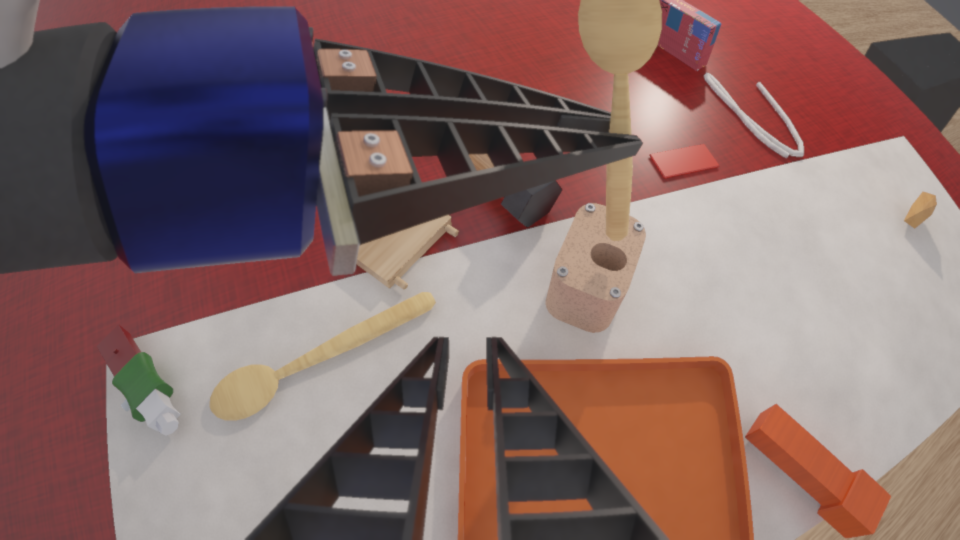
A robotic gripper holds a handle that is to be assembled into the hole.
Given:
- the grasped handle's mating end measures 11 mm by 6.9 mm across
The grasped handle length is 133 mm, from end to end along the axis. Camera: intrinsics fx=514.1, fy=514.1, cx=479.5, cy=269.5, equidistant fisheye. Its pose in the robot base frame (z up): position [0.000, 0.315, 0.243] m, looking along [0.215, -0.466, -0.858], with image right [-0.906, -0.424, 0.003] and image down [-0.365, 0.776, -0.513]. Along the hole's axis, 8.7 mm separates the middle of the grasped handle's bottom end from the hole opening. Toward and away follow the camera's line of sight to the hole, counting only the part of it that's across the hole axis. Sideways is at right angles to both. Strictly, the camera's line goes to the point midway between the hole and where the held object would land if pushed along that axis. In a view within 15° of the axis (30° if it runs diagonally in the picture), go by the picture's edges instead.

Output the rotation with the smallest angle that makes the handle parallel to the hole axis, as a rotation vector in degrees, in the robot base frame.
[0, -11, 0]

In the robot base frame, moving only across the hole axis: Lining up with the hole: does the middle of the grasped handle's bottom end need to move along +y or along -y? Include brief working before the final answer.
Move right ≈ -0.1 mm, along [-1.00, 0.01, 0.00]
Move to the far side ≈ -6.0 mm, along [-0.01, -1.00, 0.00]
y: -0.1 × 0.01 + -6.0 × -1.0 = 6.0 mm
Answer: +y

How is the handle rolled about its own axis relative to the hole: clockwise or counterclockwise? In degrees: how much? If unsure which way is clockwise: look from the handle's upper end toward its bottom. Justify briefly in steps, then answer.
Across its bottom, its midline runs from (609, 237) to (623, 237)
Matched to the hole, that would run from (610, 235) to (623, 239)
So it's rolled about 20° counterclockwise
Answer: counterclockwise, 20 degrees

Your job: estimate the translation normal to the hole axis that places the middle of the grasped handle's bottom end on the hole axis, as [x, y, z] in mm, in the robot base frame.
[0.1, 6.0, 0.0]

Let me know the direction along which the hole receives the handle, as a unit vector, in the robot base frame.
[0.00, 0.00, -1.00]

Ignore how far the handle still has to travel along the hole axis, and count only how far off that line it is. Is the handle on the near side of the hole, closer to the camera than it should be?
No

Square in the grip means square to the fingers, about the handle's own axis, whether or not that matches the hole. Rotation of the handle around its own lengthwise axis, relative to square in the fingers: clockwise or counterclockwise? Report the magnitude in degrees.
clockwise, 24 degrees

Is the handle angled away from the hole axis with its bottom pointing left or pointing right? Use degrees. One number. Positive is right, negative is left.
+11

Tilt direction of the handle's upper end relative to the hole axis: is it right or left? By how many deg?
left, 11 degrees
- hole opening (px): (608, 256)
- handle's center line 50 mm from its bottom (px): (619, 160)
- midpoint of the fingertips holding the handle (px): (628, 135)
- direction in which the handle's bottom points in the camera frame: [0.17, 0.58, 0.80]
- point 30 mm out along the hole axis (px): (623, 220)
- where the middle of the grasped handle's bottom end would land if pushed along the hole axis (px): (612, 247)
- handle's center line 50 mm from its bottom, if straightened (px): (642, 167)
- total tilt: 11 degrees
